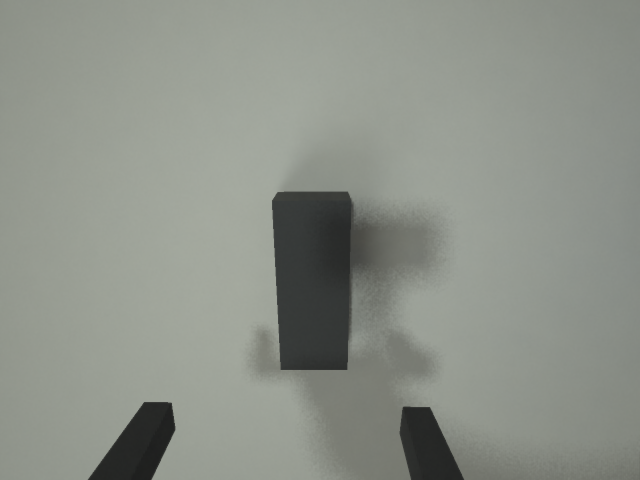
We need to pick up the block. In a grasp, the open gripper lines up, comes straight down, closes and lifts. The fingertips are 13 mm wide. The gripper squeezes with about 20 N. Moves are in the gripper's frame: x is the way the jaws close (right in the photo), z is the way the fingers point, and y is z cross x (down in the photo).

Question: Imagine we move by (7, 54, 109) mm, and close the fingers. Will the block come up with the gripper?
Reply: Yes
